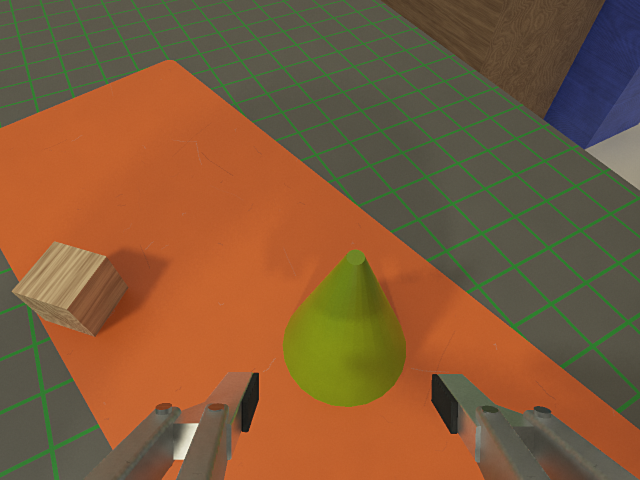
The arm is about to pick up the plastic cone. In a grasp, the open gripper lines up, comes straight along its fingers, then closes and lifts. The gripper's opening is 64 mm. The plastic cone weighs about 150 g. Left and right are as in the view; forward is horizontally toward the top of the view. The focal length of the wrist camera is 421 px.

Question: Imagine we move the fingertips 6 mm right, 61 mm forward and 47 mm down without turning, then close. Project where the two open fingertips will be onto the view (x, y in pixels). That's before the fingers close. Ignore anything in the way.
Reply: (289, 300) and (406, 302)

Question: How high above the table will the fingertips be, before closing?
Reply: 47 mm

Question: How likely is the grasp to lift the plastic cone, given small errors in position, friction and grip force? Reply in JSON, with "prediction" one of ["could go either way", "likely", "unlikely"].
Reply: {"prediction": "likely"}

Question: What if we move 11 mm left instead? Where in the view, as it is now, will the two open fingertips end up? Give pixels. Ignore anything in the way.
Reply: (229, 385) and (402, 387)
